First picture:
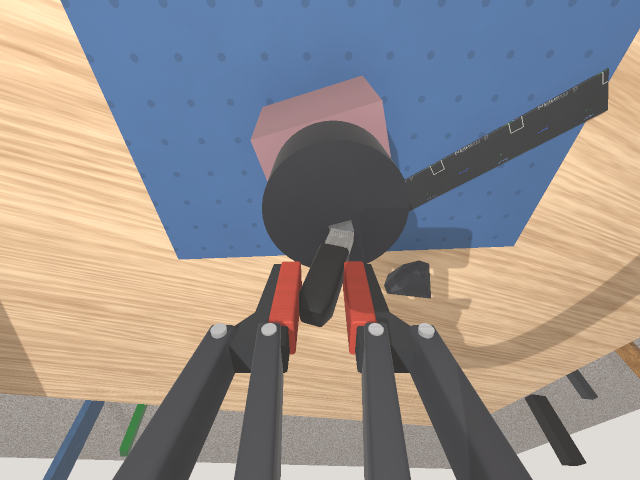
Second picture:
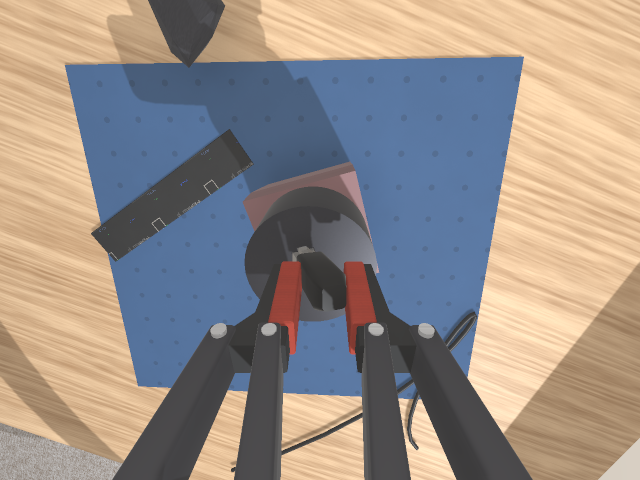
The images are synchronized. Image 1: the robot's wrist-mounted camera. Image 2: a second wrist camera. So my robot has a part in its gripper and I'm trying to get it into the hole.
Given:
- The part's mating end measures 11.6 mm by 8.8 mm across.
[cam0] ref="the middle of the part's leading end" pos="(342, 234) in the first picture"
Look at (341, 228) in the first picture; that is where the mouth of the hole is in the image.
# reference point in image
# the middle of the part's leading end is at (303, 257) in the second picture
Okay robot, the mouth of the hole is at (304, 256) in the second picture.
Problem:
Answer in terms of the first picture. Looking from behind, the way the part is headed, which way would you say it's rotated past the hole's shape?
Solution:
Clockwise.

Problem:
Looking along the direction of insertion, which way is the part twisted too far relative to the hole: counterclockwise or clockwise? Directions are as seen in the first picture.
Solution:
clockwise

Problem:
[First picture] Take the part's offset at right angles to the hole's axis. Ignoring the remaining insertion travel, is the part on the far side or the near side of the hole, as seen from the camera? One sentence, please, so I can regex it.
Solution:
It is on the far side.

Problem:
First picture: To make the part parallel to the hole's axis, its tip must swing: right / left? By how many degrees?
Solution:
left, 20°

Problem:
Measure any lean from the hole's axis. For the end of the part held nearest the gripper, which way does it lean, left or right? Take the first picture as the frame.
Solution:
left

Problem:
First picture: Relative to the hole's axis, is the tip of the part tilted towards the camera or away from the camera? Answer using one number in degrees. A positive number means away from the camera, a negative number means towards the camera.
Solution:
-7
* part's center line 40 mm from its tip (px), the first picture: (318, 299)
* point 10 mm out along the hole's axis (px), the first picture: (342, 239)
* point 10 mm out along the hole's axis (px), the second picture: (303, 265)
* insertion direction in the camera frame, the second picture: [0.02, -0.40, 0.92]
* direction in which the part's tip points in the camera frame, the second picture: [-0.29, -0.22, 0.93]
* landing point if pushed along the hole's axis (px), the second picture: (303, 253)
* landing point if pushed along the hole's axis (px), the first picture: (341, 230)
